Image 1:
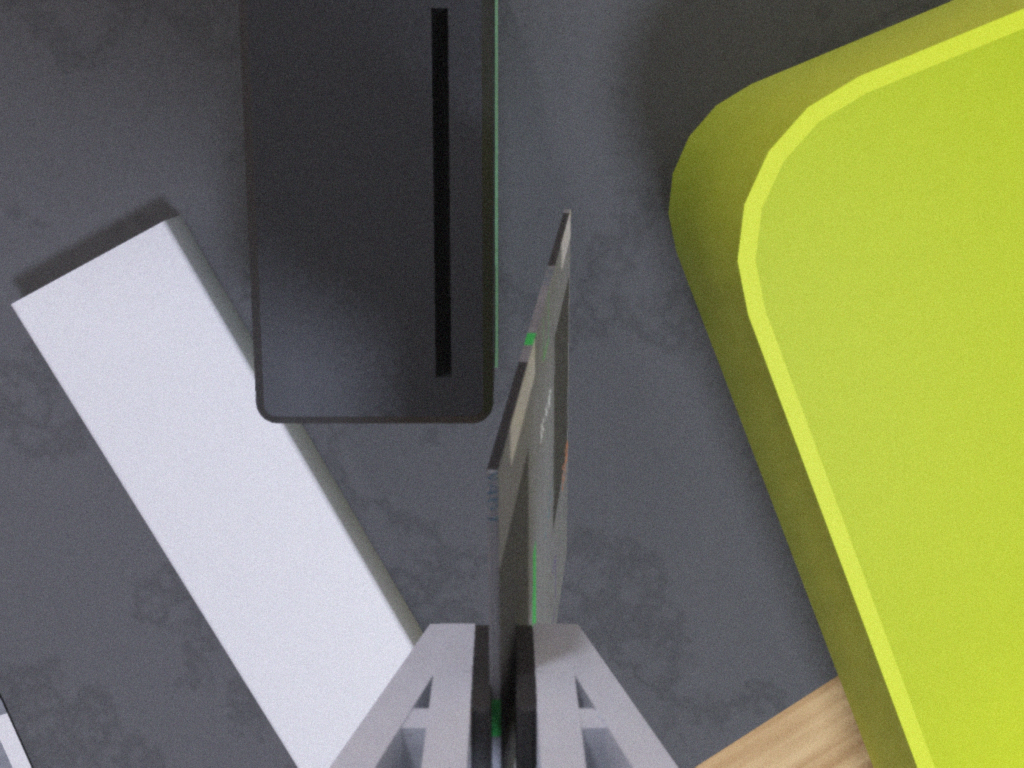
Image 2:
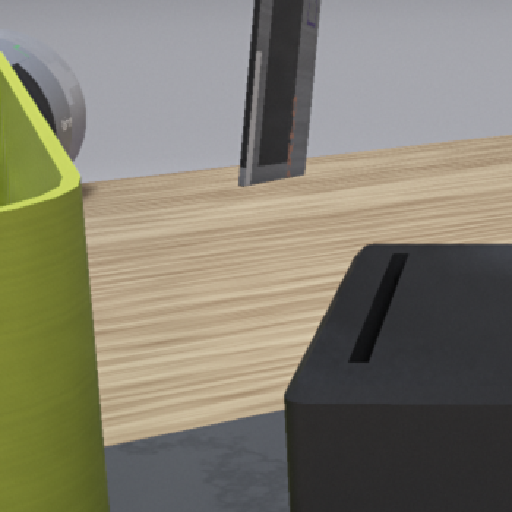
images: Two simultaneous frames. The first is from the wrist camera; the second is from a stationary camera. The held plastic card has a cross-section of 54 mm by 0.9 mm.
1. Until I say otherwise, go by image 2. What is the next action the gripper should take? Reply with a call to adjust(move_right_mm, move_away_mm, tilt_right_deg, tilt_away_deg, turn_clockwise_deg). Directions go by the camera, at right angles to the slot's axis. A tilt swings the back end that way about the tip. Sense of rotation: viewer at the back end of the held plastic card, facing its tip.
adjust(14.5, -29.4, -8, -8, 0)
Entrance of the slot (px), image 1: (441, 198)
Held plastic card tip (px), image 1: (565, 388)
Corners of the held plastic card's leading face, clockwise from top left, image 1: (564, 218), (570, 218), (567, 542), (561, 541)
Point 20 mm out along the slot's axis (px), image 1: (434, 209)
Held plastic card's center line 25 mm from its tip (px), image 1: (552, 458)
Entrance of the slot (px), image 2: (382, 300)
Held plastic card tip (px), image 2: (275, 180)
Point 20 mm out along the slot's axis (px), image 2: (378, 153)
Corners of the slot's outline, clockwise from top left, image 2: (393, 252), (409, 252), (368, 362), (347, 362)
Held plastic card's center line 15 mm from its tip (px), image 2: (284, 79)
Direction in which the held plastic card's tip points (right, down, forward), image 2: [-0.11, 0.98, 0.15]
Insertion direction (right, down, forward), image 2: [0.01, 0.96, 0.29]
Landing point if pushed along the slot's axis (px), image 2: (278, 254)
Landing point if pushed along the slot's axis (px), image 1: (562, 372)
